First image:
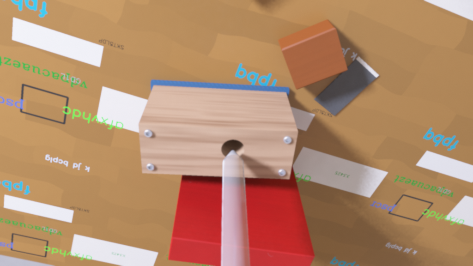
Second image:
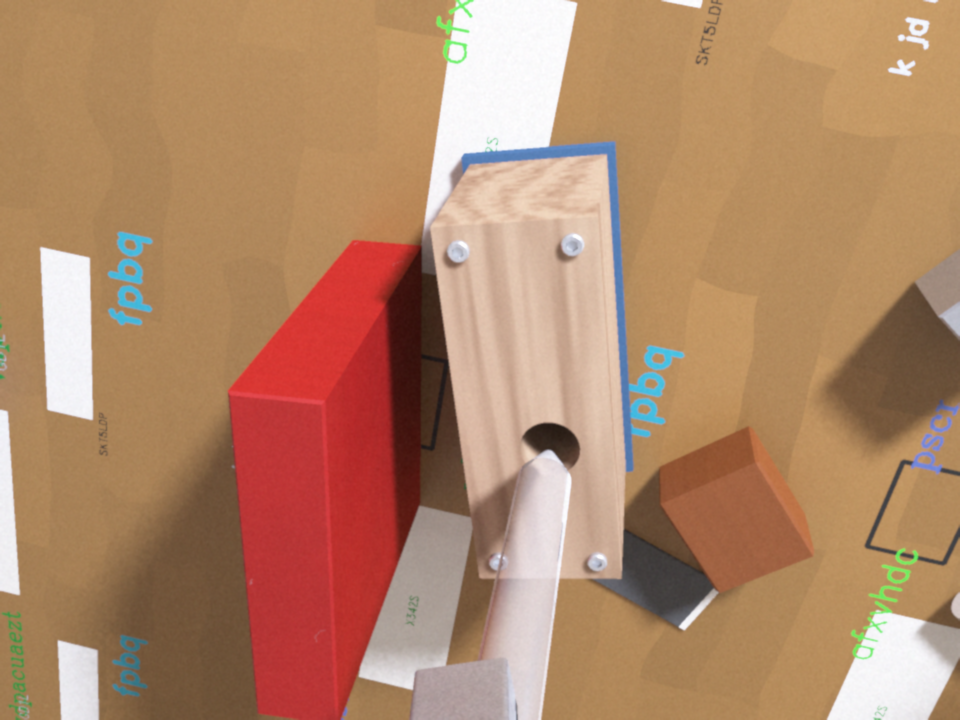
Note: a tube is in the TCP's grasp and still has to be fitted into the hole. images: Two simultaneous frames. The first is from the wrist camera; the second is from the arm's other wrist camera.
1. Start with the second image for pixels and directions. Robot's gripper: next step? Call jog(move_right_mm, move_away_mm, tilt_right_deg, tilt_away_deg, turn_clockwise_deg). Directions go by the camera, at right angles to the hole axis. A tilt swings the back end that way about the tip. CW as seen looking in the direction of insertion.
jog(0.1, 0.0, 0, 0, 0)
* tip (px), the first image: (233, 152)
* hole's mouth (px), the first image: (232, 149)
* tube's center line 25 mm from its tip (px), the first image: (233, 179)
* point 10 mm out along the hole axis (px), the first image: (233, 159)
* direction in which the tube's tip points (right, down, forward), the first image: [-0.02, -0.53, 0.85]
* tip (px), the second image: (548, 455)
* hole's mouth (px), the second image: (549, 448)
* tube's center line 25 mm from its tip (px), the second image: (537, 518)
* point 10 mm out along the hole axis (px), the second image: (545, 472)
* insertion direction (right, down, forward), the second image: [0.15, -0.43, 0.89]
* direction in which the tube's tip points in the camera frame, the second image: [0.15, -0.43, 0.89]
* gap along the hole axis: 3.0 mm
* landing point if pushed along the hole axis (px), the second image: (549, 448)
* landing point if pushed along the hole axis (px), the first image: (232, 149)
